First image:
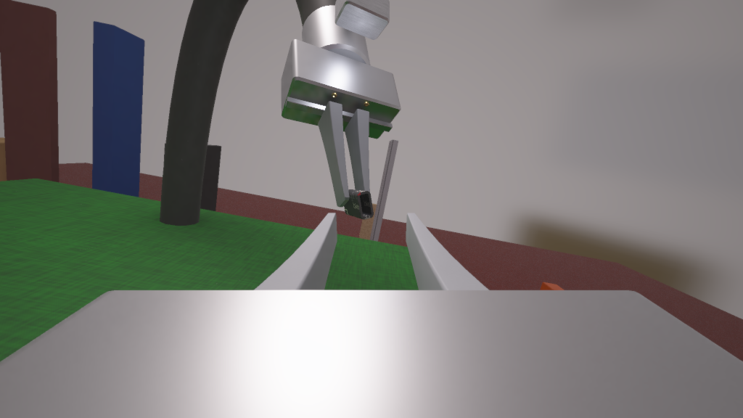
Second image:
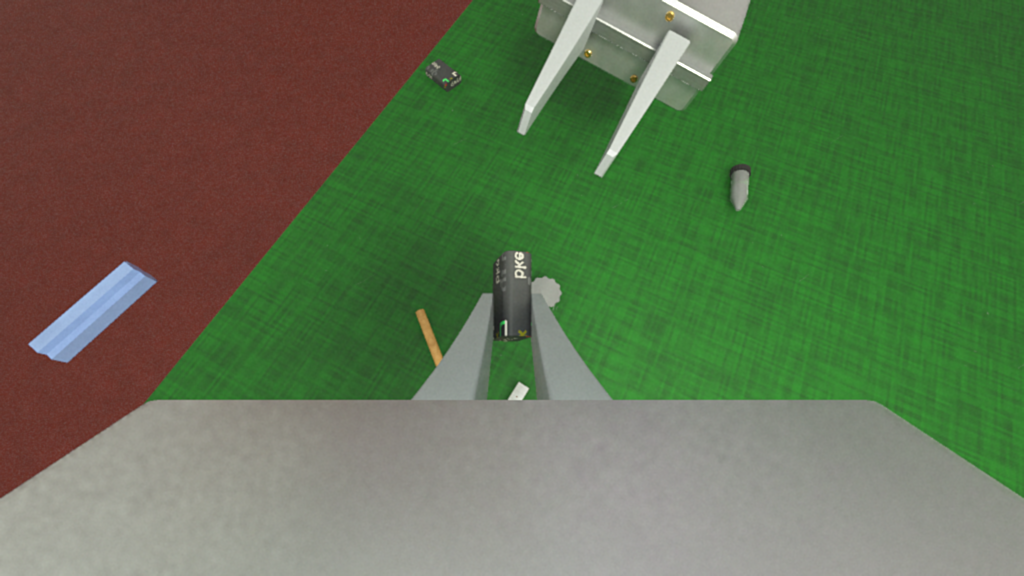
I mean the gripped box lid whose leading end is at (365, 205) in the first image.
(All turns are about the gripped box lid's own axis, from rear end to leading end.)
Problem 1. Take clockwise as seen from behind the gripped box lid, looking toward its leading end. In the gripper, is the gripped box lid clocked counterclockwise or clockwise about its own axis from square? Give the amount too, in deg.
Clockwise, 17°

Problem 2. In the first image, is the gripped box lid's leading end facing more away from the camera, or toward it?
Toward

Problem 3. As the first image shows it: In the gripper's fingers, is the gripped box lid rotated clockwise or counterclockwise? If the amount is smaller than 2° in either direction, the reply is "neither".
Counterclockwise

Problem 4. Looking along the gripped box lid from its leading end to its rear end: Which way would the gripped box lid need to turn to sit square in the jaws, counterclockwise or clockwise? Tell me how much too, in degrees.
Clockwise, 17°

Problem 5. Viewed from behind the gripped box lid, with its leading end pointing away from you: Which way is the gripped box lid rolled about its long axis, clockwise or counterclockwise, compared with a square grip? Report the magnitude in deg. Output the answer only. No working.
Clockwise, 17°
